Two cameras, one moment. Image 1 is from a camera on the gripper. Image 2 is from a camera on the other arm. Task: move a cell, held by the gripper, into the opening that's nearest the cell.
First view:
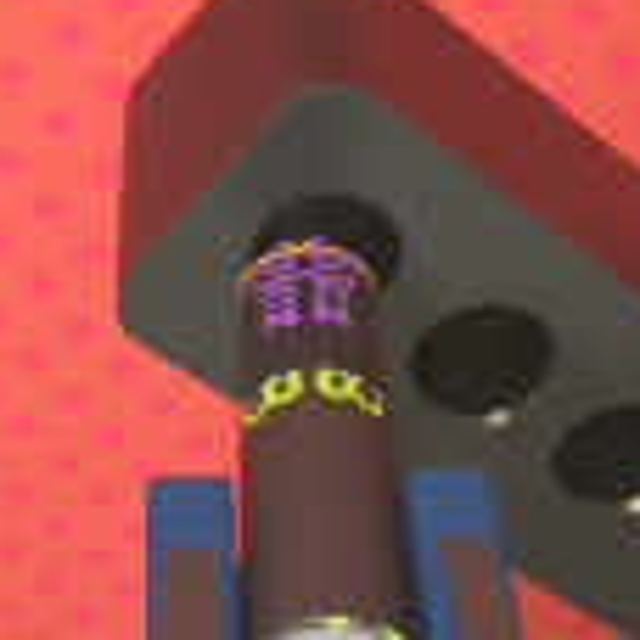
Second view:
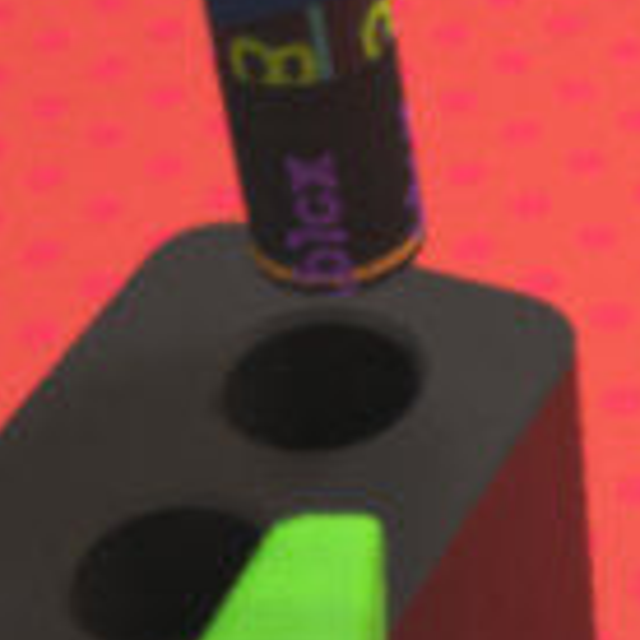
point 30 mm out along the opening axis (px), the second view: (276, 82)
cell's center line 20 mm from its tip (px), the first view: (314, 422)
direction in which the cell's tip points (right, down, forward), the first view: [-0.03, -0.59, 0.80]
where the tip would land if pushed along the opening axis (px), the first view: (299, 236)
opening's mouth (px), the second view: (318, 377)

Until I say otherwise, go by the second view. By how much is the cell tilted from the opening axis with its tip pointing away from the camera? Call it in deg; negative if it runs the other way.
-2
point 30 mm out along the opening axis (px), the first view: (355, 440)
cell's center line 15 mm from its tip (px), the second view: (313, 92)
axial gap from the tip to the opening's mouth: 10.7 mm
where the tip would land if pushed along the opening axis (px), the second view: (353, 344)
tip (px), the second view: (340, 244)
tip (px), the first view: (306, 292)

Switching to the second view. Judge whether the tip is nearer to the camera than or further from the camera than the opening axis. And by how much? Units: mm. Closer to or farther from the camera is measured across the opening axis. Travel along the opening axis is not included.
3.6 mm further
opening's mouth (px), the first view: (328, 262)

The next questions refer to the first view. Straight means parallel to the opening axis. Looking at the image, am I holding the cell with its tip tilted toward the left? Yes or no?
No

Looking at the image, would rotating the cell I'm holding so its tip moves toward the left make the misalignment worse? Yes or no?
No
